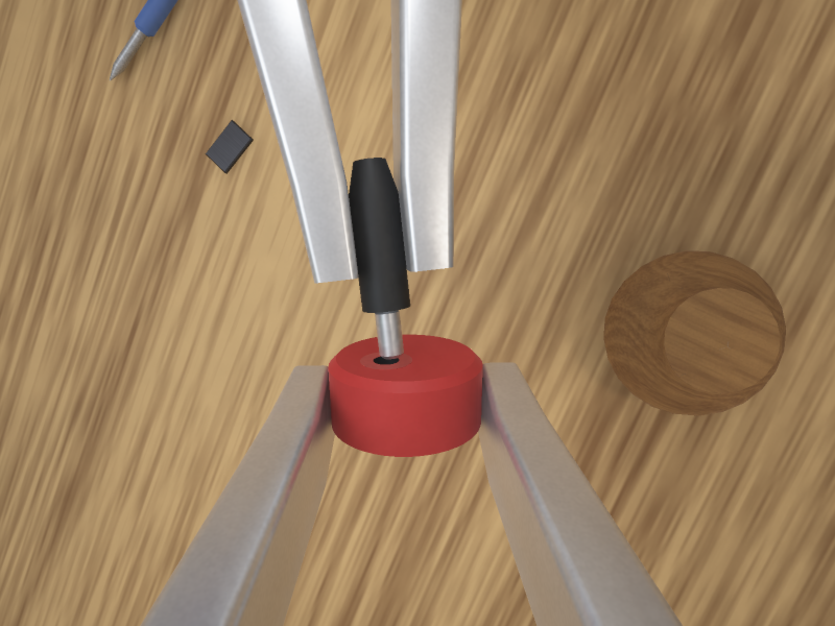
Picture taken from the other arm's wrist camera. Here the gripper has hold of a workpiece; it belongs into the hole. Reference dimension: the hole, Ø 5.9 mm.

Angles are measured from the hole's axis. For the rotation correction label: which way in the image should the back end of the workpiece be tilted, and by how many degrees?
Right, 5°
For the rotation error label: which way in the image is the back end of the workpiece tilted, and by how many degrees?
Left, 5°
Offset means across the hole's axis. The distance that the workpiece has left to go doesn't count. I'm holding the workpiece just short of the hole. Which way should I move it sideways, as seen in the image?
Left.
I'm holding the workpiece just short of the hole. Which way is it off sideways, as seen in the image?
Right.
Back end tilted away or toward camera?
away
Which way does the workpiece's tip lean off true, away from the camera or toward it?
Toward
